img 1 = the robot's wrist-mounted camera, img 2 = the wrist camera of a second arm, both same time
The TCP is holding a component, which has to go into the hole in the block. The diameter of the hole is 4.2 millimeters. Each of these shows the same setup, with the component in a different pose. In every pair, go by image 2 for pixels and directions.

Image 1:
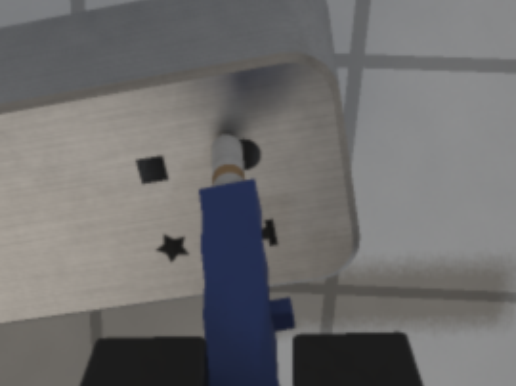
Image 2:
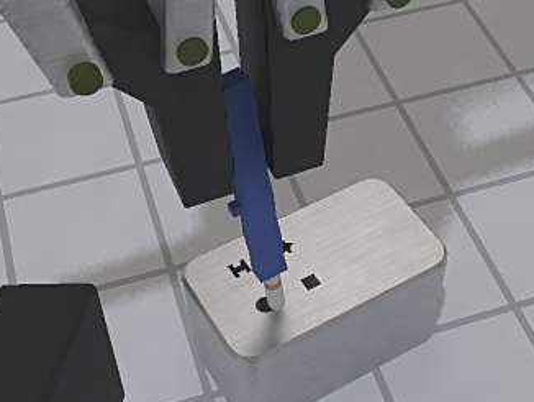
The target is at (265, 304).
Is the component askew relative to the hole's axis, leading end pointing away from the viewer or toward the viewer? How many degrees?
Toward, 2°
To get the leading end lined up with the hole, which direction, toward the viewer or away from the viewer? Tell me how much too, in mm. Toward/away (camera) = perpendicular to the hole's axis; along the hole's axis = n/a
Away, 1.5 mm

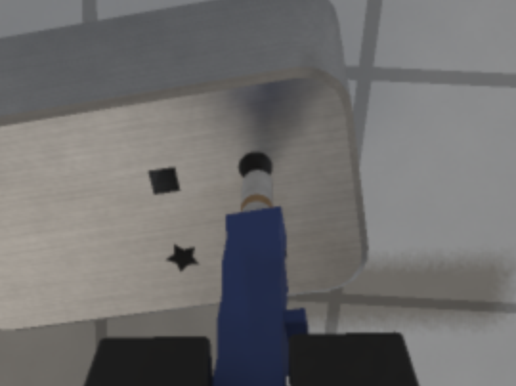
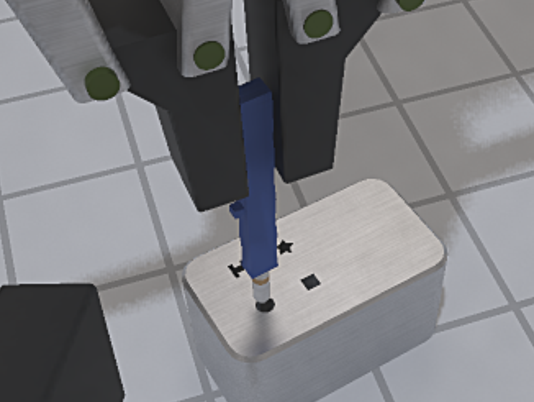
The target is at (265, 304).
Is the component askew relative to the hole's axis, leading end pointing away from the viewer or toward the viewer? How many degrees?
Away, 3°
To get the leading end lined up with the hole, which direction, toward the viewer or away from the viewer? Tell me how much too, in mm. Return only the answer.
Toward, 1.0 mm

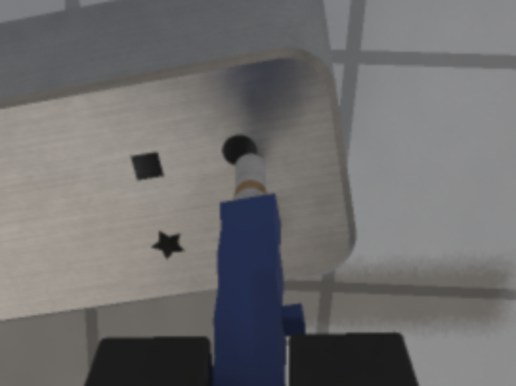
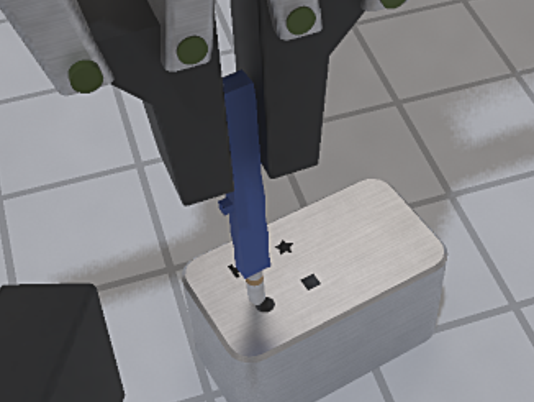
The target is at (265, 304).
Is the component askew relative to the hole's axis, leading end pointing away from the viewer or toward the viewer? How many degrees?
0°
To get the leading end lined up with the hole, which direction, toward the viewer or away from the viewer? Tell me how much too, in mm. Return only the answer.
Toward, 0.9 mm

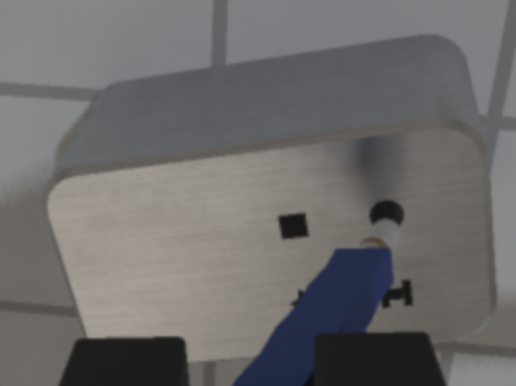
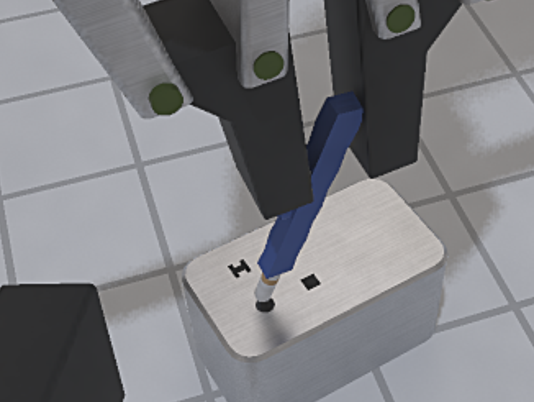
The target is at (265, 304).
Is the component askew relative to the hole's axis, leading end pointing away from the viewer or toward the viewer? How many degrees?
Away, 5°
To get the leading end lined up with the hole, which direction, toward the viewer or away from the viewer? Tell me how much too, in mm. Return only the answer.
Toward, 1.4 mm

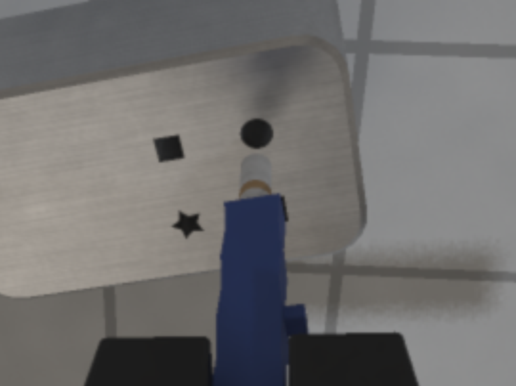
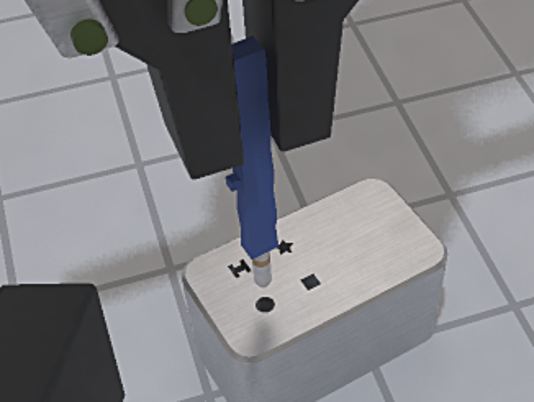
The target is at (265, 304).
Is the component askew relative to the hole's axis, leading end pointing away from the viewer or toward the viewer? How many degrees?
0°
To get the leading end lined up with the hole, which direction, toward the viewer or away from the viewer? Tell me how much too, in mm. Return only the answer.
0.0 mm

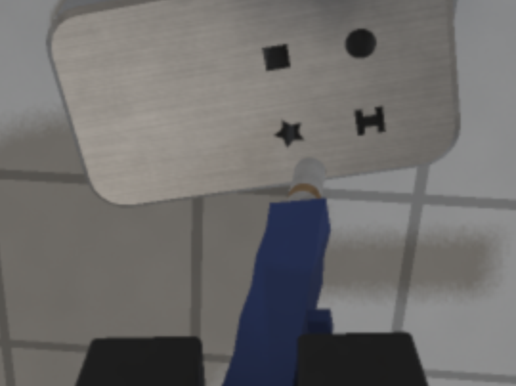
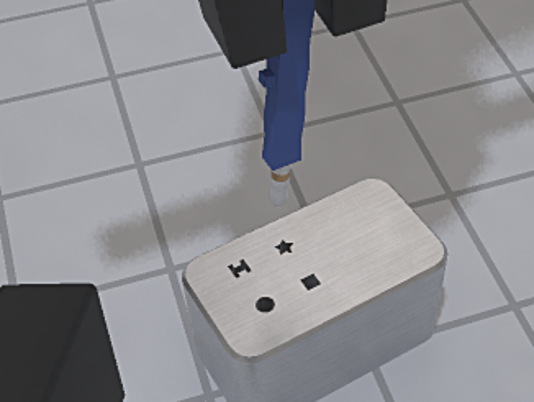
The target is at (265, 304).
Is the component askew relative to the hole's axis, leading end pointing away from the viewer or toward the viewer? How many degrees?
Toward, 1°
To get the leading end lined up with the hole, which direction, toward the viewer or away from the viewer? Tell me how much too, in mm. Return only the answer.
Toward, 7.6 mm
